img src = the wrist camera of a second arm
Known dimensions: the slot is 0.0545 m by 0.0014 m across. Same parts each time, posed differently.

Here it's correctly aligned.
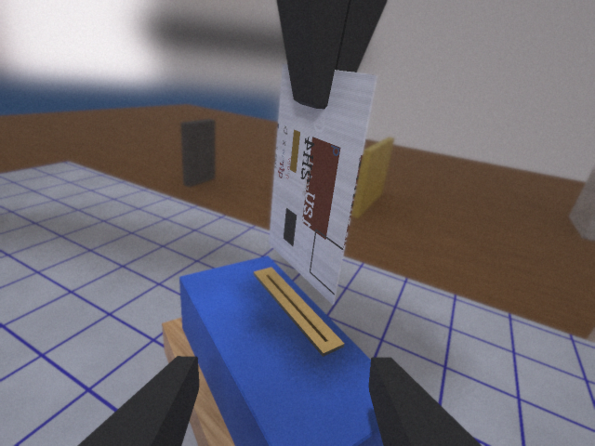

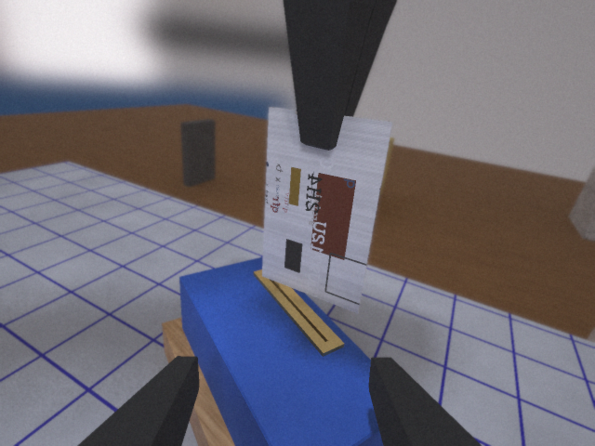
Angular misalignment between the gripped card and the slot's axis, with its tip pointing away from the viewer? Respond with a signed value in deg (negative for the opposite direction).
-2
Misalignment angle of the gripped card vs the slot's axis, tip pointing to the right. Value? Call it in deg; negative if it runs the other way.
+2
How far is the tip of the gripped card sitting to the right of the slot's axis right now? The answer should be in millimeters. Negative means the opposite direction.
+6.1
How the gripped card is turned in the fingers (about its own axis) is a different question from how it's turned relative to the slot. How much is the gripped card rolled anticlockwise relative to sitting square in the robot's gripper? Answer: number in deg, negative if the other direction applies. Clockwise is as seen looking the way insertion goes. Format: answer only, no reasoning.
+1
